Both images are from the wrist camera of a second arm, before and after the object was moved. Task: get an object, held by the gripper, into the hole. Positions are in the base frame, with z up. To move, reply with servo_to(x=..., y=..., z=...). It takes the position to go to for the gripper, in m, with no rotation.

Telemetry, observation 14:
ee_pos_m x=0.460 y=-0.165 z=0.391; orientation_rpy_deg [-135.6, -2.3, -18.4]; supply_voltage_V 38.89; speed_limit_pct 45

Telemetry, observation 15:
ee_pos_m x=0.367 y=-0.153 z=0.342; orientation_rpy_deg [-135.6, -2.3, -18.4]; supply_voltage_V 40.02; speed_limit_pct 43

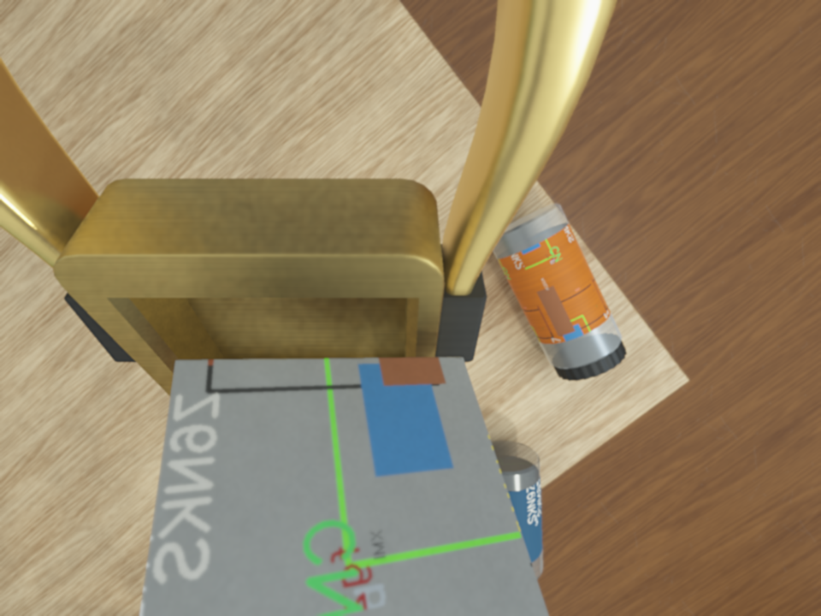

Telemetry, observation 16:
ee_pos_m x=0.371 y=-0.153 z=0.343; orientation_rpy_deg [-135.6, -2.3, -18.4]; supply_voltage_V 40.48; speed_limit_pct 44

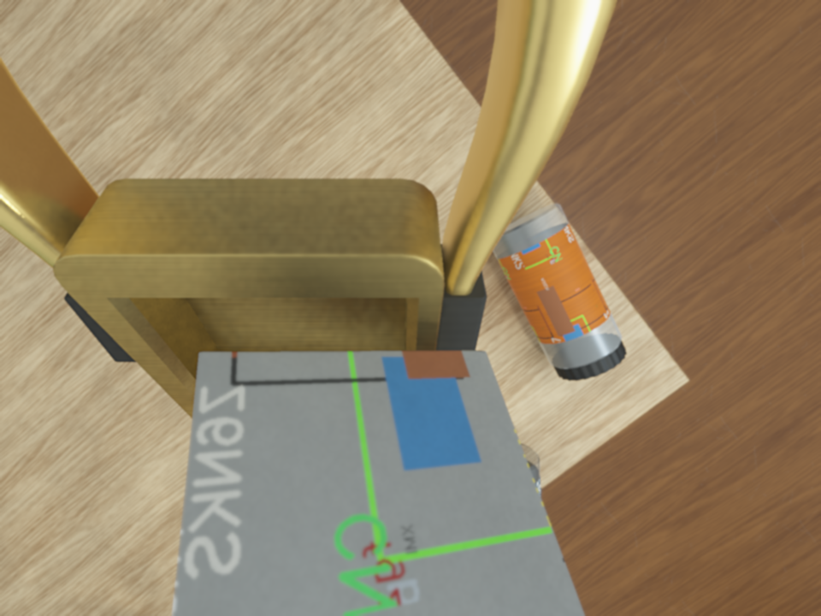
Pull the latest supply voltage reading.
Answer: 40.48 V
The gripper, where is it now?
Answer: x=0.371 y=-0.153 z=0.343
